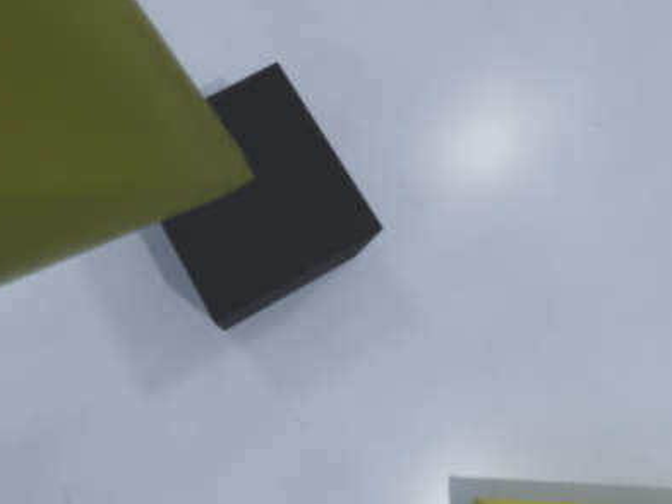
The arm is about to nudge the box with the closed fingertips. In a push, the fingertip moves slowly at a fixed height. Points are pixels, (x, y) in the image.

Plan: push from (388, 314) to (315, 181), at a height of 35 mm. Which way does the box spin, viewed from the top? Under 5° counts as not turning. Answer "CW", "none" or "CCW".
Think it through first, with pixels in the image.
In the image, it goes mostly up.
The center of mass is at (249, 206). Projected to the push's height, it's at (248, 195).
The push's line passes right of the center of mass.
Pushing up, right of the center of mass, turns it counterclockwise.
Answer: CCW
